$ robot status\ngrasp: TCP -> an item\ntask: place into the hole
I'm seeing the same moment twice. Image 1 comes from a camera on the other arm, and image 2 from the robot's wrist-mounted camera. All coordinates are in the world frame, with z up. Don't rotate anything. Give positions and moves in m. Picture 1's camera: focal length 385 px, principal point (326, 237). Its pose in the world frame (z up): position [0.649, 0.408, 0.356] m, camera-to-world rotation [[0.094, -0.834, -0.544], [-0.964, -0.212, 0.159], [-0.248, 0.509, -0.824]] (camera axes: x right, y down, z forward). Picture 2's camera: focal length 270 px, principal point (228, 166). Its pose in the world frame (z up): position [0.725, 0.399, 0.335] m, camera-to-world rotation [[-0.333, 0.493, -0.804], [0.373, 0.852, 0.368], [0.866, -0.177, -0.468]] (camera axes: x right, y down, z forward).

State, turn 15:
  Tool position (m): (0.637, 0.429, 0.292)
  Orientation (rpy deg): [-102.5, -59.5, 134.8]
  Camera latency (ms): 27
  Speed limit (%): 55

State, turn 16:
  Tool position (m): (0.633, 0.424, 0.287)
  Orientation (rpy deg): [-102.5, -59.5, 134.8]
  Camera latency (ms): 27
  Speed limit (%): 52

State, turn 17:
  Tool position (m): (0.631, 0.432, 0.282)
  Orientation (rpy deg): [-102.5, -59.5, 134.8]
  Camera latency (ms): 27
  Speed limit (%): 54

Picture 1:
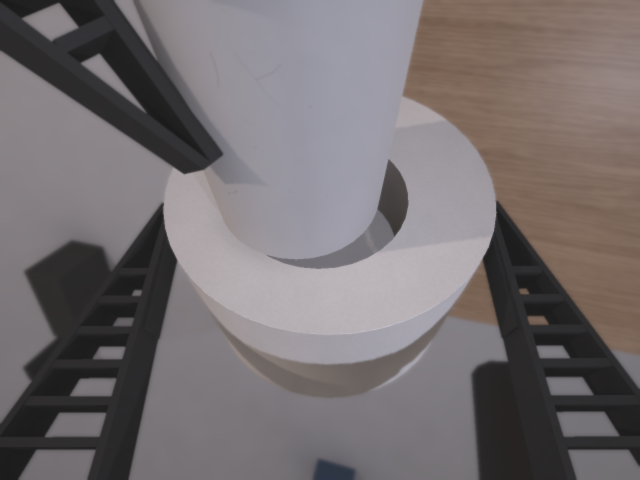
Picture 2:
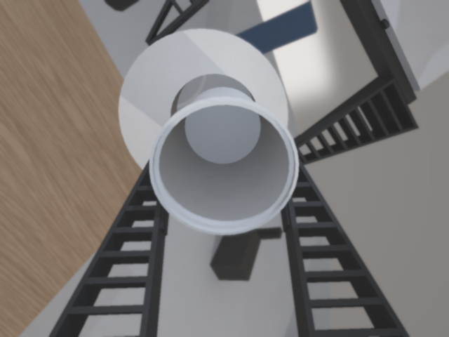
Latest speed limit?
54%

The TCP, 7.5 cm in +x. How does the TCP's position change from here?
(0.075, 0.000, 0.000)

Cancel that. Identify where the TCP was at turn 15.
(0.637, 0.429, 0.292)
